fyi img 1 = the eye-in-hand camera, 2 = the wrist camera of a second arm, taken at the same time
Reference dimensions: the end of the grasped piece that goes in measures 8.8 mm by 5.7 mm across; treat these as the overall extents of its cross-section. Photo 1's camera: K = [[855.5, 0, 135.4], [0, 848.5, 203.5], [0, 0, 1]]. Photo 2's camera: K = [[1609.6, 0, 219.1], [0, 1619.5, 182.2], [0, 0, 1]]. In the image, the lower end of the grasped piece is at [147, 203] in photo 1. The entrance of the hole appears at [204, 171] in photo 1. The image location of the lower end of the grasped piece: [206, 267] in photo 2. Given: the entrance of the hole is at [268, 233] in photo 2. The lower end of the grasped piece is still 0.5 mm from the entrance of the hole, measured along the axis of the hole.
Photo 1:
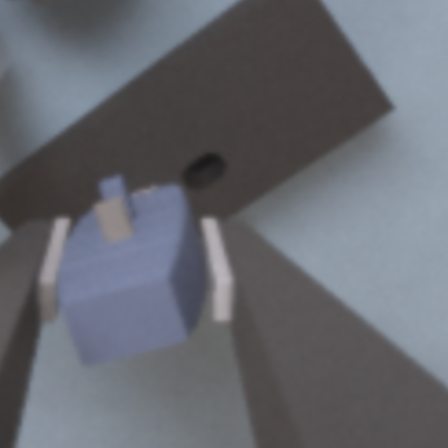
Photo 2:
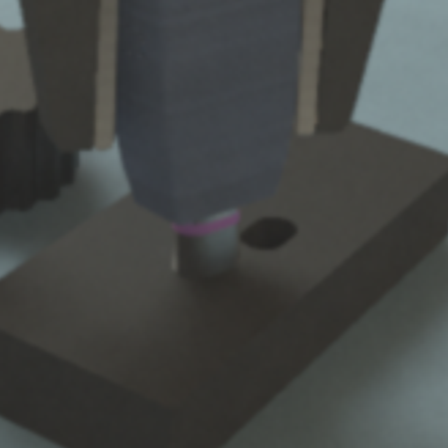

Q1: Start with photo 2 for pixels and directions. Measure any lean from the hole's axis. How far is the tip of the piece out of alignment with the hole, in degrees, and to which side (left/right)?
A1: 5 degrees, right
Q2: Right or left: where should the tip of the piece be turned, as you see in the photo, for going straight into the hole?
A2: left
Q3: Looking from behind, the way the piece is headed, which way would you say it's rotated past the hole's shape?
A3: Clockwise.
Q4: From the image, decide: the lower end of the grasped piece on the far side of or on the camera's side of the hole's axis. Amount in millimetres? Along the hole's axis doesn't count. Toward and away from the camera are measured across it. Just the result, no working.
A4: Camera's side, 10.3 mm
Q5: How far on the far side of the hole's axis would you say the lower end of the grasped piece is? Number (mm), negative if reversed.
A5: -10.3
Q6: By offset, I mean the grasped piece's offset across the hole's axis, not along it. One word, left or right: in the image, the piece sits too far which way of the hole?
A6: left
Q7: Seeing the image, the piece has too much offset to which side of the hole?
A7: The left
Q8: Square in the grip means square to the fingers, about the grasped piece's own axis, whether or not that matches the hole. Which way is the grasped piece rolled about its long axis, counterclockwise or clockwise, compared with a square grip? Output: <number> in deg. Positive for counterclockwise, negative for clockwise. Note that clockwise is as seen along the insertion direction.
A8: 18
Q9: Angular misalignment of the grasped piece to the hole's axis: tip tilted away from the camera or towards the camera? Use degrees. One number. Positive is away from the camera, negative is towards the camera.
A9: -6
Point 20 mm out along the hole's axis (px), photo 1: [209, 217]
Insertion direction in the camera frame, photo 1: [0.03, -0.42, 0.90]
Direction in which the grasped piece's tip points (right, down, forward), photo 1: [0.07, -0.30, 0.95]
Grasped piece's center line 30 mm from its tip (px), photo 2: [202, 35]
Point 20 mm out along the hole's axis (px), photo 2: [282, 94]
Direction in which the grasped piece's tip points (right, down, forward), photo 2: [0.01, 0.92, 0.39]
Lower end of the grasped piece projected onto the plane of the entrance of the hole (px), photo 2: [206, 270]
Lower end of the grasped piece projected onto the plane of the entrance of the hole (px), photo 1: [147, 202]
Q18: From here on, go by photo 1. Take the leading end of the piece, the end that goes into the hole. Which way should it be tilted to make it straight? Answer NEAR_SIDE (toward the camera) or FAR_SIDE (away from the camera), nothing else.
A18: NEAR_SIDE
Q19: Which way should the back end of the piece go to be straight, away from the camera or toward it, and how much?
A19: Away from the camera, 8 degrees.
